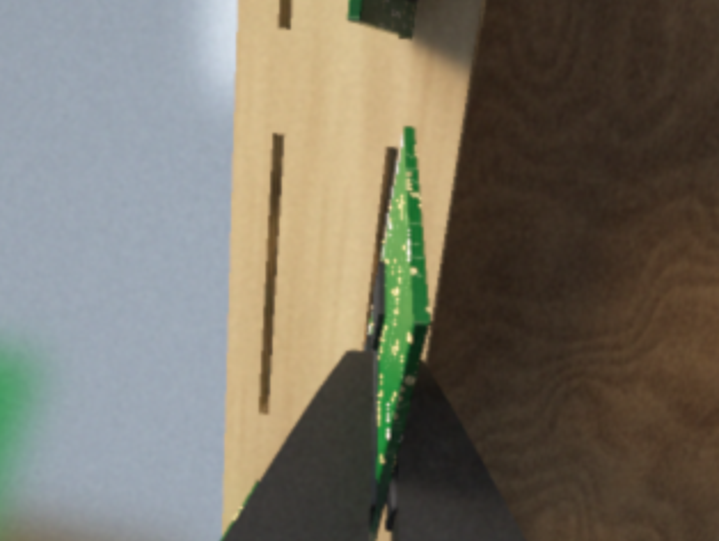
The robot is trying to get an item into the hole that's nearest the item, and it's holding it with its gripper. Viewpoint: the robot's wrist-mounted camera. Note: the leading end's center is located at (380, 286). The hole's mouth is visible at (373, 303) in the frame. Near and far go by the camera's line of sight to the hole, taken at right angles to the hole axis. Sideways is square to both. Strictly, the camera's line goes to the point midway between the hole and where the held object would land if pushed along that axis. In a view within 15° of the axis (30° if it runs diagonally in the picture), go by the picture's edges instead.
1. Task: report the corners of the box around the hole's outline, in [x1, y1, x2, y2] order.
[352, 147, 398, 433]

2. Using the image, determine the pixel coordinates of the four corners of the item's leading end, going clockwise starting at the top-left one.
(402, 130), (414, 131), (364, 400), (356, 399)

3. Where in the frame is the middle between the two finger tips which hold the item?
(382, 362)

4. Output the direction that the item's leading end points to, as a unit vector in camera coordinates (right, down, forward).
[0.07, -0.64, 0.77]

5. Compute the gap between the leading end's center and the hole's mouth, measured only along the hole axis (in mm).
9.5 mm

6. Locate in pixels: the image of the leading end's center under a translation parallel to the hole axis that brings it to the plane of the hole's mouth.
(389, 271)

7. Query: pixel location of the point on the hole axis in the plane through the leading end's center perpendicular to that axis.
(363, 320)

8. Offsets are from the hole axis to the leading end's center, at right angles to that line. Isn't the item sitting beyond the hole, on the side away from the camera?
No

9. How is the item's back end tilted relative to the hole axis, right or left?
right

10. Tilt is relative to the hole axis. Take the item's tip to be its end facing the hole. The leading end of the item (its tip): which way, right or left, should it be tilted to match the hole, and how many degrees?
Right, 17°

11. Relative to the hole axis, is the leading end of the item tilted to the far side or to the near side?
near side

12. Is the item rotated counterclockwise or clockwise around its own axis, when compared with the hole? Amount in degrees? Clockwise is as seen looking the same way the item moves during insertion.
clockwise, 3°

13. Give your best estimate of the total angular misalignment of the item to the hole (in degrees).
20°
